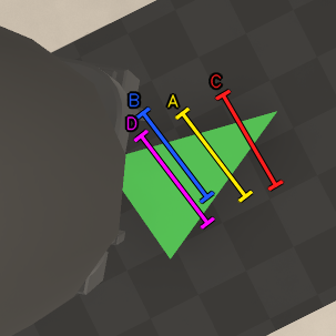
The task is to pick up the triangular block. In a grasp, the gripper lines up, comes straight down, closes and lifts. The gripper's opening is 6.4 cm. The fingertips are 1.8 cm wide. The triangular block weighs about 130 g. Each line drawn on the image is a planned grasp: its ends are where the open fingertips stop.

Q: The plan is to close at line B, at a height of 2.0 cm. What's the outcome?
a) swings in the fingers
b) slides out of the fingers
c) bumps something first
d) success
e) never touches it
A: c
